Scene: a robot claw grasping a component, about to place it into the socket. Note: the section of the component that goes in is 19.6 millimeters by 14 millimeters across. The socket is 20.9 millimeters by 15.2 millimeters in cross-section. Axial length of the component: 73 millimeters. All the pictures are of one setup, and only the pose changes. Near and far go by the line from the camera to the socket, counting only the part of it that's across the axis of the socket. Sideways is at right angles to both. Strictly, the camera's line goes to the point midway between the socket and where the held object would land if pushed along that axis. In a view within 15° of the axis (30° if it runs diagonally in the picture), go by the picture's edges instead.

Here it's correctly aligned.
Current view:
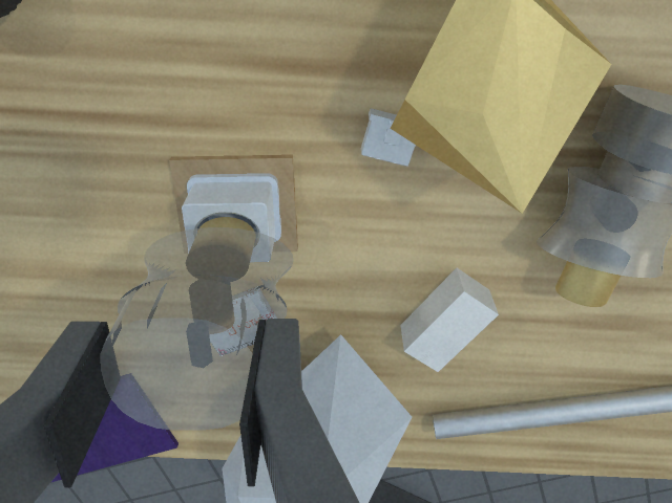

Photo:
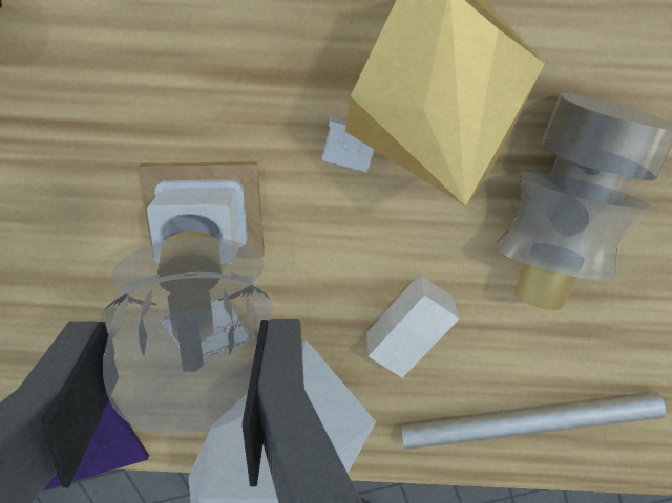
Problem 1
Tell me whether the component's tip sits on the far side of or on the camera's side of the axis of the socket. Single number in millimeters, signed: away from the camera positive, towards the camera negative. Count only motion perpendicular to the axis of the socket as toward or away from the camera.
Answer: 0.9
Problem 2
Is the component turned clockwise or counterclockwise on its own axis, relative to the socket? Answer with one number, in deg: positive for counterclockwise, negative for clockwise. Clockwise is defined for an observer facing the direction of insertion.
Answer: 0
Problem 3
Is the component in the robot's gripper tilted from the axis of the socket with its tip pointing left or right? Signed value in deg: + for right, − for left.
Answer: -9
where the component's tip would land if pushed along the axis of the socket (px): (194, 240)
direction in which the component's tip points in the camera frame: [-0.18, -0.42, 0.89]

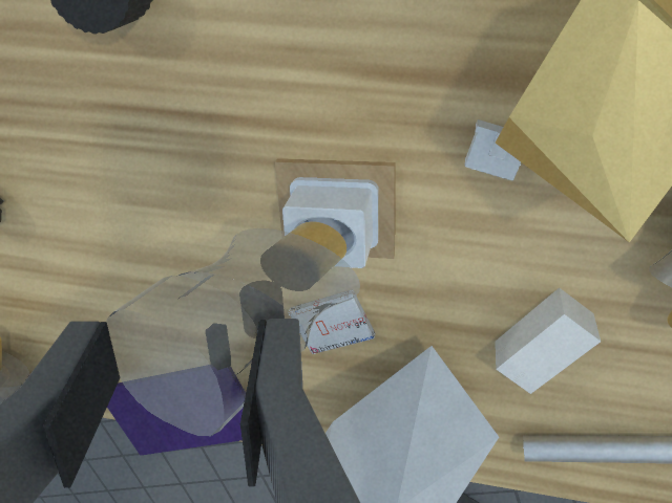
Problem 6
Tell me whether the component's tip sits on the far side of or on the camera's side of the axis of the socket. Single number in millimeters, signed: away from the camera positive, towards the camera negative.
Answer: -5.8
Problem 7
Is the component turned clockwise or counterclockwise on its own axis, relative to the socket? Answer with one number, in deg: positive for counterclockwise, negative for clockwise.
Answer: -1
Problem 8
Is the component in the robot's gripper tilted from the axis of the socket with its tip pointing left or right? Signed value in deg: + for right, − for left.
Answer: 18
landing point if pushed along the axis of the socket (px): (328, 224)
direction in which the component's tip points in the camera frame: [0.51, -0.46, 0.72]

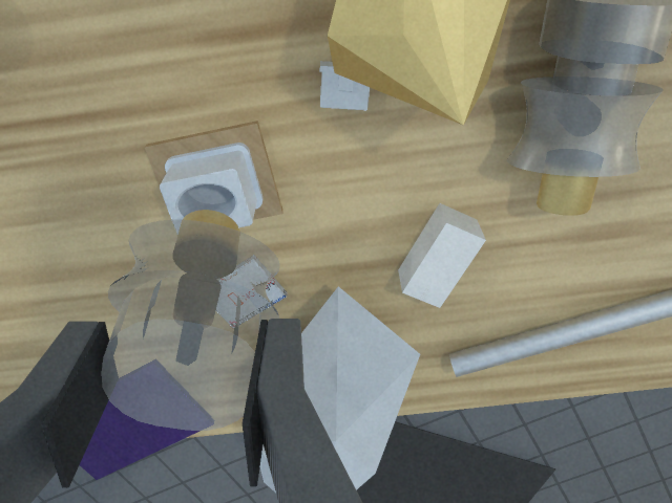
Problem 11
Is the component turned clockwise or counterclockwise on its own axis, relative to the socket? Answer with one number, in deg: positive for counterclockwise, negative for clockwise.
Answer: -28
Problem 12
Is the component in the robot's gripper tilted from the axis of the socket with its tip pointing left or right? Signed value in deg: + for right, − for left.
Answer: -4
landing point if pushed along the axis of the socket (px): (217, 207)
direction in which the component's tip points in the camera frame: [-0.06, -0.53, 0.84]
